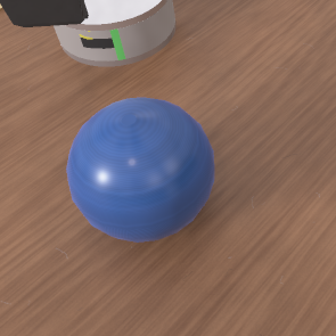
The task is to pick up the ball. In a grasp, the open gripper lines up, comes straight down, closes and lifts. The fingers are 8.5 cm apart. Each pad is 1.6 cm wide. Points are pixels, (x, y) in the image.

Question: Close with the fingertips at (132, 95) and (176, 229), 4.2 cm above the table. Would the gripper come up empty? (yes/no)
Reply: no
